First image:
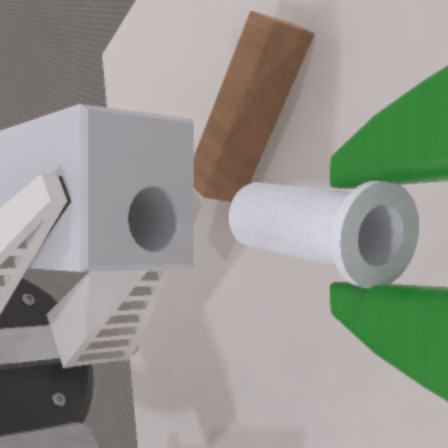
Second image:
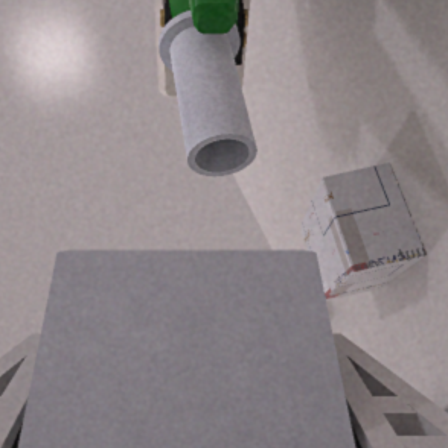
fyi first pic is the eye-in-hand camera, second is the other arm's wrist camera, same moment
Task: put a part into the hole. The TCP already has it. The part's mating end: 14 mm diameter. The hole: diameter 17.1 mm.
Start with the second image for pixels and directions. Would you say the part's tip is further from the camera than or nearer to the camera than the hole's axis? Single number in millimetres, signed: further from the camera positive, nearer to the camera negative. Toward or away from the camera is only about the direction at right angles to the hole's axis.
0.4

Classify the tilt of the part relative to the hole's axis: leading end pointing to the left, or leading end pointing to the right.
Right

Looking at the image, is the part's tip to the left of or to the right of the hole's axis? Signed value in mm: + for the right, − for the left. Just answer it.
3.3

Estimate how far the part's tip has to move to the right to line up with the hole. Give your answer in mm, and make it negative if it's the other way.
-3.3

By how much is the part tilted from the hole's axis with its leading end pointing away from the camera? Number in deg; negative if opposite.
9
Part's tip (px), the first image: [254, 214]
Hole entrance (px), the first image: [154, 219]
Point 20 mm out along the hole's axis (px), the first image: [209, 216]
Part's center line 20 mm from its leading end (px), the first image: [322, 225]
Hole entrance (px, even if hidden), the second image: [210, 292]
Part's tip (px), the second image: [222, 156]
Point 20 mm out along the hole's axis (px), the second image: [206, 197]
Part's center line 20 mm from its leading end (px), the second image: [207, 83]
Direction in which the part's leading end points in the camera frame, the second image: [0.13, 0.80, -0.58]
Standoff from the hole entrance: 30.9 mm
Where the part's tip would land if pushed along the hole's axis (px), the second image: [231, 293]
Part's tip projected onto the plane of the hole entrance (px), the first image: [165, 218]

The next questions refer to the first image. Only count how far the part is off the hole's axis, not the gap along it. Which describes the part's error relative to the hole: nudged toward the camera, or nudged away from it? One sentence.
It's nudged away from the camera.
